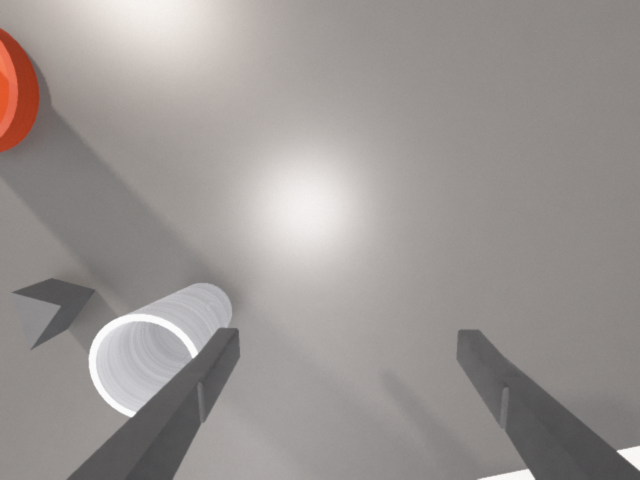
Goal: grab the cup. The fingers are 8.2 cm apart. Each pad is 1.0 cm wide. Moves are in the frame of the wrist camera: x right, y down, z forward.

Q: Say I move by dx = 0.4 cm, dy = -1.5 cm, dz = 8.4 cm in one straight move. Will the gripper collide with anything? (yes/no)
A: no
